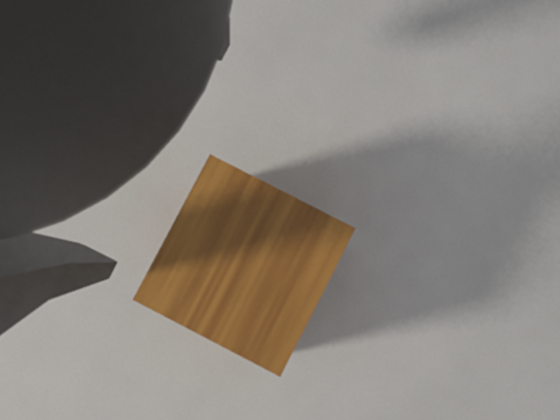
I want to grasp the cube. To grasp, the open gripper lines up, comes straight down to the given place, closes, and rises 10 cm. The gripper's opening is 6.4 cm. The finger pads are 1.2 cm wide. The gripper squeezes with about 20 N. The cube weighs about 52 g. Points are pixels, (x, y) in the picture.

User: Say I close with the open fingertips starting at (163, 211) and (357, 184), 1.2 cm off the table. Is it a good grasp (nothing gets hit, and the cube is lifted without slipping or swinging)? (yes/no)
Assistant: no
